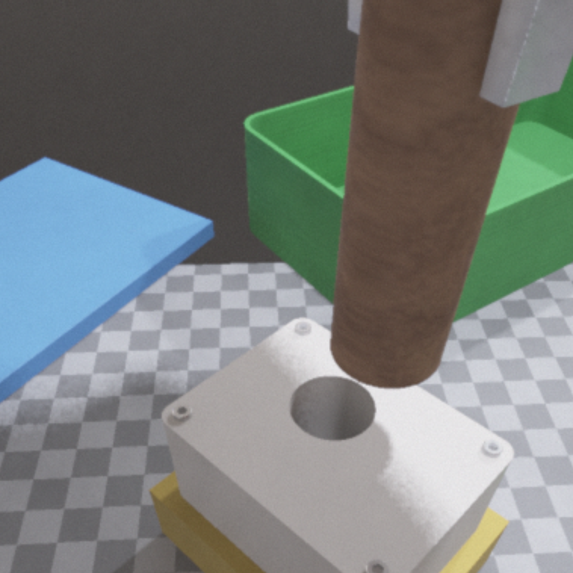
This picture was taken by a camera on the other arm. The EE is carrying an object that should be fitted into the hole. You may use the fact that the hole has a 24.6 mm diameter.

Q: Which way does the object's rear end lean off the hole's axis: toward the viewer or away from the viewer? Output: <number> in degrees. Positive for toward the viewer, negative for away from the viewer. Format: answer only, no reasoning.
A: 1.0
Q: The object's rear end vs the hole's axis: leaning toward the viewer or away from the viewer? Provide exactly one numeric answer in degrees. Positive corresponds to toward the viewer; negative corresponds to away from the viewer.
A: 1.0
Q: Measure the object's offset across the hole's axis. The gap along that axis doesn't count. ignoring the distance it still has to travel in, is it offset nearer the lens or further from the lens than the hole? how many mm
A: nearer the lens, 14.3 mm
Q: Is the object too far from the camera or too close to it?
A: Too close to the camera, by 14.3 mm.
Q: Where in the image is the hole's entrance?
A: [332, 406]
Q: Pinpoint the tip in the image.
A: [384, 354]
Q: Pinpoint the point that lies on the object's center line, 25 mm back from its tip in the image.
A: [403, 258]
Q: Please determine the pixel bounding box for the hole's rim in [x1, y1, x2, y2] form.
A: [289, 375, 376, 440]
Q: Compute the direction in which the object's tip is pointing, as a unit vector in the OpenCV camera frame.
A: [-0.02, 0.61, 0.79]
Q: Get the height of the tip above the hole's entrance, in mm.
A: 35.2
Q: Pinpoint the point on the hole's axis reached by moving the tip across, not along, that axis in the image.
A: [342, 307]
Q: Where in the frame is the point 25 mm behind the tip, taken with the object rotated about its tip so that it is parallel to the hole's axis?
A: [401, 256]
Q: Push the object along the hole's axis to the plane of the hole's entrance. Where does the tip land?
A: [366, 451]
